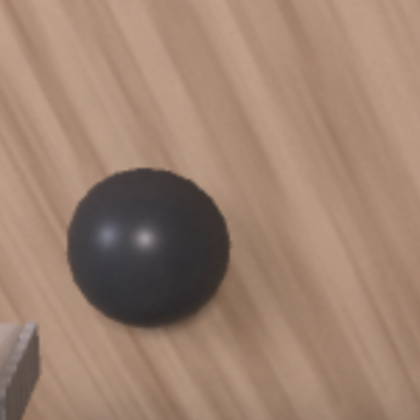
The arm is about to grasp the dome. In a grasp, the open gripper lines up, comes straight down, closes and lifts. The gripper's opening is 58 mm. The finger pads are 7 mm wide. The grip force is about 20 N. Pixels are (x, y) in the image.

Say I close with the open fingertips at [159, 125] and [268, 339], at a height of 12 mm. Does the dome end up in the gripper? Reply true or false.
false
